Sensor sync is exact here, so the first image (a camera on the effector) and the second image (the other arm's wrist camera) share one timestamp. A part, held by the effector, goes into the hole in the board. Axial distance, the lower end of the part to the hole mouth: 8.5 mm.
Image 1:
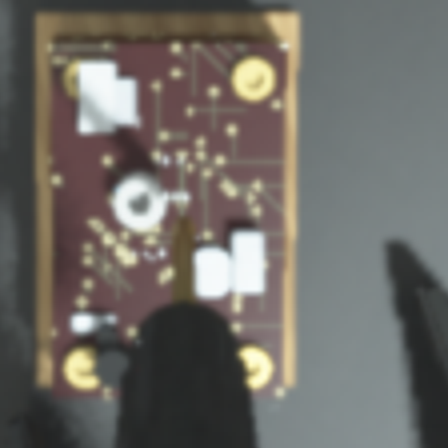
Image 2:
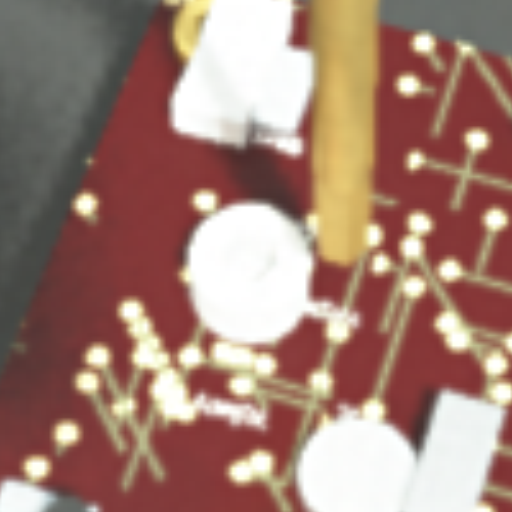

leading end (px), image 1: (183, 226)
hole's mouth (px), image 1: (139, 203)
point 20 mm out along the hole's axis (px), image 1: (140, 229)
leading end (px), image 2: (342, 242)
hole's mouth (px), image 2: (250, 254)
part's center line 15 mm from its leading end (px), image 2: (342, 123)
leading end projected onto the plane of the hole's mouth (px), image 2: (336, 304)
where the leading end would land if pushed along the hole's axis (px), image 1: (182, 215)
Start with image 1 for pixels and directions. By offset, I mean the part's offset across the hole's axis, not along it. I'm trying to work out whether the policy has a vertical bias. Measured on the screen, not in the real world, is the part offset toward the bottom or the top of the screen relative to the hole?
Bottom
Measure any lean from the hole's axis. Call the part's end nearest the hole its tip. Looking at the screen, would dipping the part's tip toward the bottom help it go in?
Yes
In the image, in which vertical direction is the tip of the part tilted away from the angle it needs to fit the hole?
Up
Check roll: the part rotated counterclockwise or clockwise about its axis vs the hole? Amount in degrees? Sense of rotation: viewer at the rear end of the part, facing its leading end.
0°
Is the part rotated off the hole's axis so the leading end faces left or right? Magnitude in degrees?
2° right
